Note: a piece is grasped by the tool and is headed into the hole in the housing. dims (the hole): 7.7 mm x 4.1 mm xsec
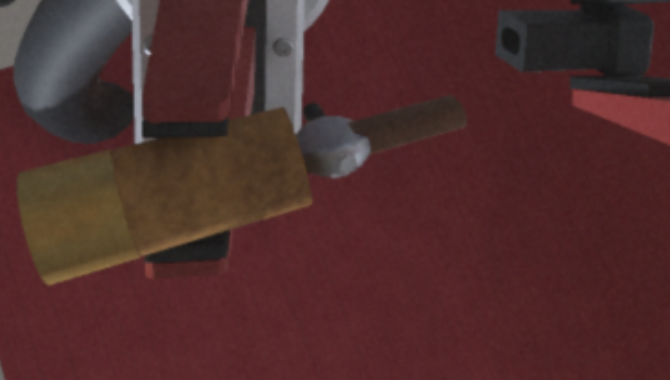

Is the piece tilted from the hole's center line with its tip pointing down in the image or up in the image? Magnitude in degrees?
Up, 12°
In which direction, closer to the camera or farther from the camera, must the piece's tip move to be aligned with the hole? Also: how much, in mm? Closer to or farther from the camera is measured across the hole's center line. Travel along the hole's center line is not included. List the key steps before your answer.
Tip at (458,110), hole at (510,40)
Gap along the axis ≈ 12.1 mm
Pushed straight in, it lands at (530,106)
Its miss has a component of 17.8 px closer to the camera
Scale that way ≈ 2.57 px/mm
Offset = 17.8 / 2.57 = 6.9 mm
=> Farther, 6.9 mm
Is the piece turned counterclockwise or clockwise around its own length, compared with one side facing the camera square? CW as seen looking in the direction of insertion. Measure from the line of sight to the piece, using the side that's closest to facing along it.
Clockwise
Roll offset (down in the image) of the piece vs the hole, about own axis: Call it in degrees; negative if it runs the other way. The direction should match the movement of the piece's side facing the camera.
+2
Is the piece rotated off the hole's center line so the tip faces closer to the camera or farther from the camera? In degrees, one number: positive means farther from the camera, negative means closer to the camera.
-5
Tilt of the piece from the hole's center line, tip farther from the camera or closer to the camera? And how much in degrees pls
Closer, 5°
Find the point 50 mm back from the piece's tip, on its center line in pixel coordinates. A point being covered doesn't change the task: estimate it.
(91,212)
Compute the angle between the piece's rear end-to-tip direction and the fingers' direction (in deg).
98°
